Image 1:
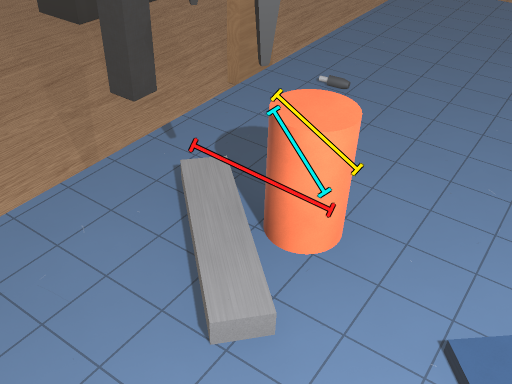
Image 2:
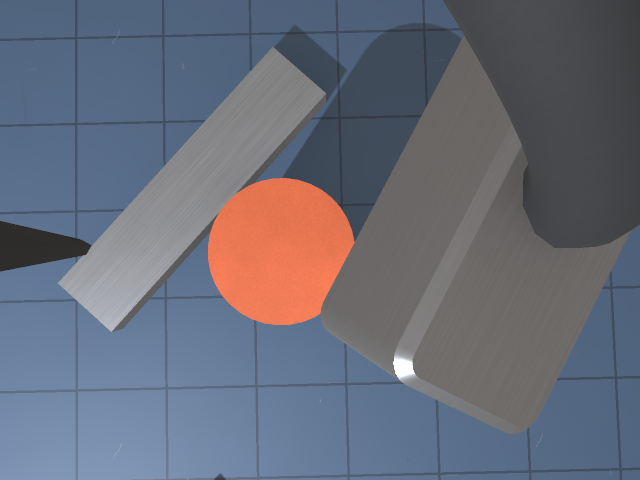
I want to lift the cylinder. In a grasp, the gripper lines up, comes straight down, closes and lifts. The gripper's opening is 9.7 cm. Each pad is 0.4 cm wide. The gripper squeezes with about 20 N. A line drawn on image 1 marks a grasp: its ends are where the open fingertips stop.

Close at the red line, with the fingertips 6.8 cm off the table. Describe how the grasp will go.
The fingers miss it, and close on air.
